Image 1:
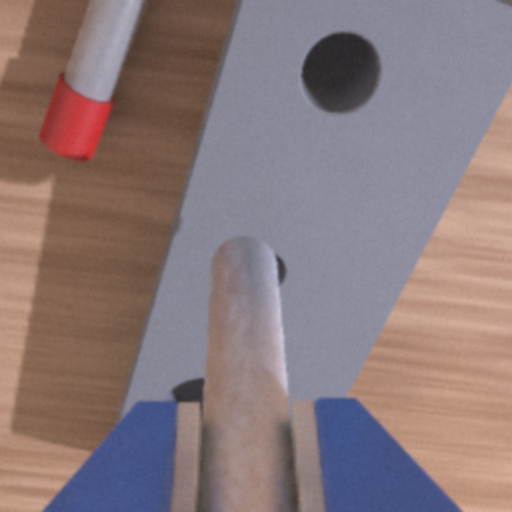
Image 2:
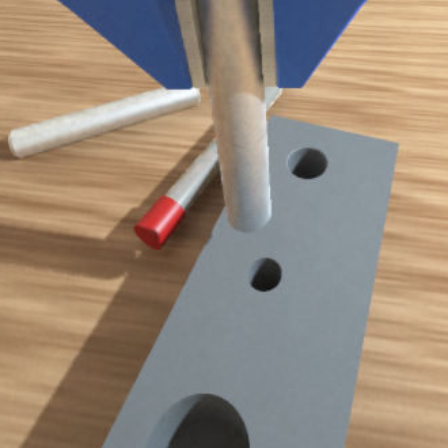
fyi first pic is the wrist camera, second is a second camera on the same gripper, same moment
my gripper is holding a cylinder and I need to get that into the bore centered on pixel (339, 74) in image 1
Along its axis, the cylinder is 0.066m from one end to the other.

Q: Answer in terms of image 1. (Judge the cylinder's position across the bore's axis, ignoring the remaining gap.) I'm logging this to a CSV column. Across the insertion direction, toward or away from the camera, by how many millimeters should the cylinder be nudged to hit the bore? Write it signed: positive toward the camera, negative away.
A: 22.8

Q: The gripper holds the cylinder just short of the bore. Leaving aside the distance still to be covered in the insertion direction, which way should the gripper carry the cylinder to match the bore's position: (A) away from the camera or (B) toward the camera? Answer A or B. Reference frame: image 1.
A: B

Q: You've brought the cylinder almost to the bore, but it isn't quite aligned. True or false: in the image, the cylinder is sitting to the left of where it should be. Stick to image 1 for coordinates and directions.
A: True

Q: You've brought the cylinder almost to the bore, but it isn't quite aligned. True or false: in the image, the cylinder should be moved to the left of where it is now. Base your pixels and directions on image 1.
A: False
